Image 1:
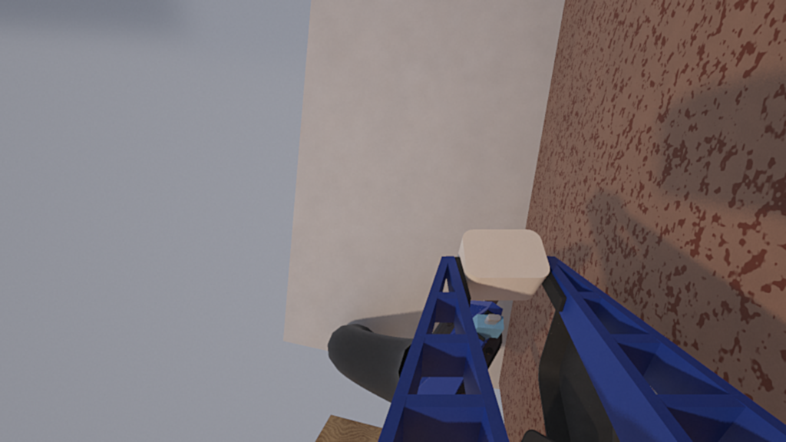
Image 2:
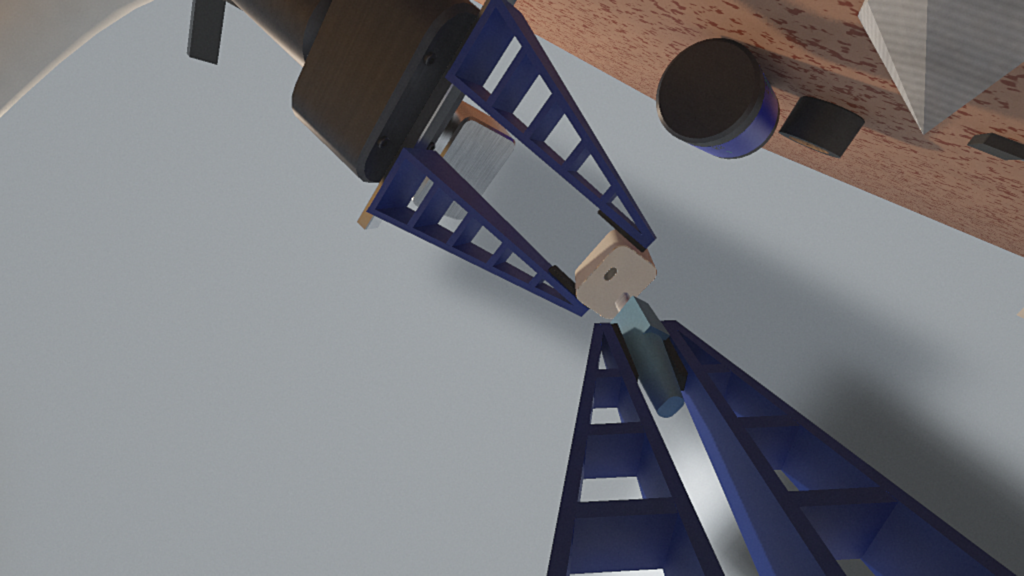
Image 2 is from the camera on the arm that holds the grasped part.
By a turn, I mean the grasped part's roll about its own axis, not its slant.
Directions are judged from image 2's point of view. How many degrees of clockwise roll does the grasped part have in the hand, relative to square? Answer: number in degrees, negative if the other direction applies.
+31

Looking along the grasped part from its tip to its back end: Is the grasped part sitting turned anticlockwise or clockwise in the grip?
Anticlockwise

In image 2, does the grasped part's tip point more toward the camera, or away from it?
Away
